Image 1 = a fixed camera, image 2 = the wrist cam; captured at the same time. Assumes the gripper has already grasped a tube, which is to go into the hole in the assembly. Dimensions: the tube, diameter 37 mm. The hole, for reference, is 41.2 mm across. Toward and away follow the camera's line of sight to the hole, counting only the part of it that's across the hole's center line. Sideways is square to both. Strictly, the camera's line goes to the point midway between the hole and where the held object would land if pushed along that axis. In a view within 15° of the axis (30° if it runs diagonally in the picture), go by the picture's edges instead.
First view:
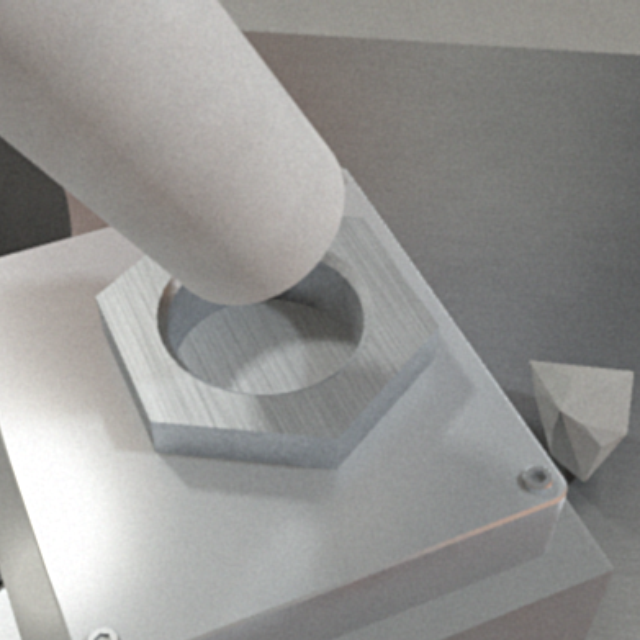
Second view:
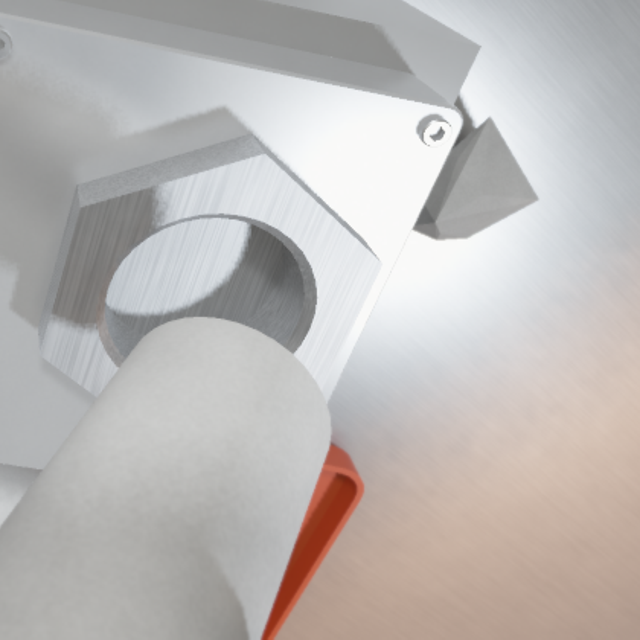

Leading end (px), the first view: [252, 213]
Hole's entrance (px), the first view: [265, 311]
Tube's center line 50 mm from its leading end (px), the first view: [103, 58]
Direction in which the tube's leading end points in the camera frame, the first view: [0.40, 0.32, 0.86]
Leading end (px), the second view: [221, 408]
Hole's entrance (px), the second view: [205, 311]
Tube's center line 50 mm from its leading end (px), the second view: [105, 622]
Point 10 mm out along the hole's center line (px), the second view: [216, 339]
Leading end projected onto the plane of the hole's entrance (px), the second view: [191, 315]
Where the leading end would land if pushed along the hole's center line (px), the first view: [257, 320]
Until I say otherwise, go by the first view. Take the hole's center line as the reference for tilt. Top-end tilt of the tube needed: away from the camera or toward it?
The top end needs tilting 17° away from the camera.
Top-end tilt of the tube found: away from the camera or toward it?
The top end is tilted 17° toward the camera.
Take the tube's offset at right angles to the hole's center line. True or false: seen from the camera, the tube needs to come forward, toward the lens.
False
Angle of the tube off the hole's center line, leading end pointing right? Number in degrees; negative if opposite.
25
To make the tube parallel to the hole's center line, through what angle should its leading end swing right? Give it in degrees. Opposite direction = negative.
-25
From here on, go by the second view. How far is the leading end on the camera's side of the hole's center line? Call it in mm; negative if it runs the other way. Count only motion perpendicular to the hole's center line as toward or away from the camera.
0
